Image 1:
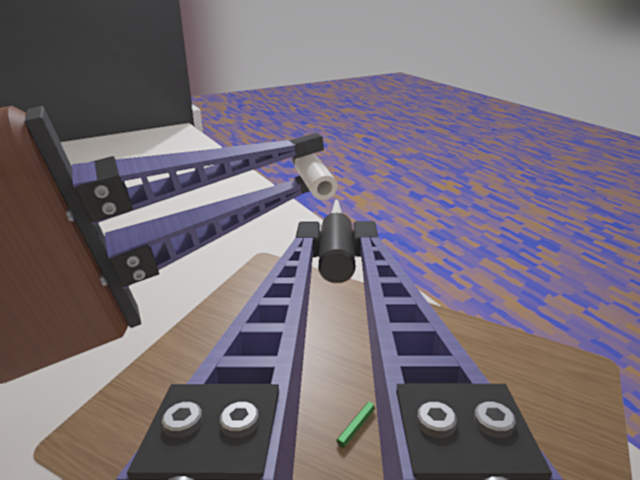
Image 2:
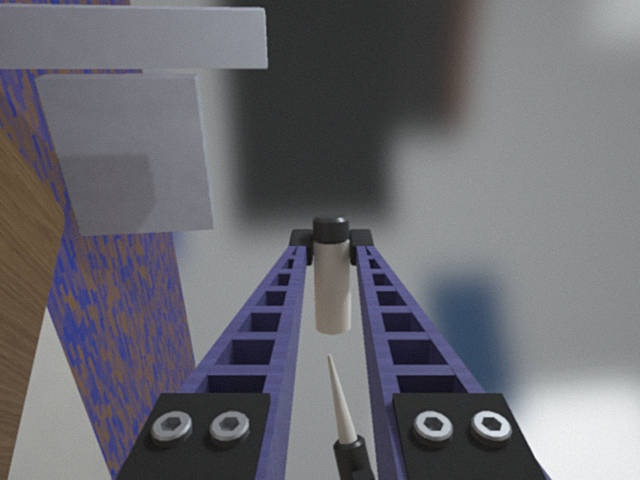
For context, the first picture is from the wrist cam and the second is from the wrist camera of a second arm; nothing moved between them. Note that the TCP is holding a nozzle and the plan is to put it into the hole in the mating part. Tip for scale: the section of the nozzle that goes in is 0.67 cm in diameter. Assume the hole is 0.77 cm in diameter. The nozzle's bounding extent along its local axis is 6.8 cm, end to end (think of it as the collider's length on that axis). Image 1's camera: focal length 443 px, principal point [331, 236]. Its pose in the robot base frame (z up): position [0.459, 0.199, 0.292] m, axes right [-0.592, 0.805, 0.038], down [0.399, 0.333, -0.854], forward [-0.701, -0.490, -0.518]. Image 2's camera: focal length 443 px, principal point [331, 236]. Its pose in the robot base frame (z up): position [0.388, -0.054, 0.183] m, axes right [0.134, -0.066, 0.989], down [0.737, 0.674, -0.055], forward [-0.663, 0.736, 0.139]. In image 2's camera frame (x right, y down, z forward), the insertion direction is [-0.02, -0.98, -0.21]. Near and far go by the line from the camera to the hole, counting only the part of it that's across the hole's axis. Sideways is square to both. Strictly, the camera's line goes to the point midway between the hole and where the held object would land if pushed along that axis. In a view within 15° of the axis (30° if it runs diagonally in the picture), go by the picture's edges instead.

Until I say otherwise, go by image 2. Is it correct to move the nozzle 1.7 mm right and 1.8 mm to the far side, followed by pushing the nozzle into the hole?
No. That move goes the wrong way. Swing the nozzle's rear end 11.7 degrees left and 17.7 degrees to the far side, pivoting on its tip. Shift the nozzle 1.7 mm right and 1.8 mm to the near side. Then guide it straight in.
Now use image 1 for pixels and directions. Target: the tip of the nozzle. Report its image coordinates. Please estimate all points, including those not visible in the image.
[336, 201]
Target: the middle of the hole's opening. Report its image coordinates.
[324, 188]
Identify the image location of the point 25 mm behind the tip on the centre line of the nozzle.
[336, 220]
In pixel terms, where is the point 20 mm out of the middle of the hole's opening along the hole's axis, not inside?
[338, 207]
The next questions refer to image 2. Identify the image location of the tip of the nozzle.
[328, 354]
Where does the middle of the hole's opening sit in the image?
[333, 327]
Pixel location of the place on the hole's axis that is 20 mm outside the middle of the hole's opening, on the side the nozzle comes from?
[334, 377]
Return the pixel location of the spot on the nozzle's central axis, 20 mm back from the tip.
[341, 408]
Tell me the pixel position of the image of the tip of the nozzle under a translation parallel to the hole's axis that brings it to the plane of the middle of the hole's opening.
[328, 325]
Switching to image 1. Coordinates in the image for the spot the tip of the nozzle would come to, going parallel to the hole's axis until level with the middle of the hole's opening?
[328, 190]
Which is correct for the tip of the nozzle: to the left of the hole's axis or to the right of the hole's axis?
Right
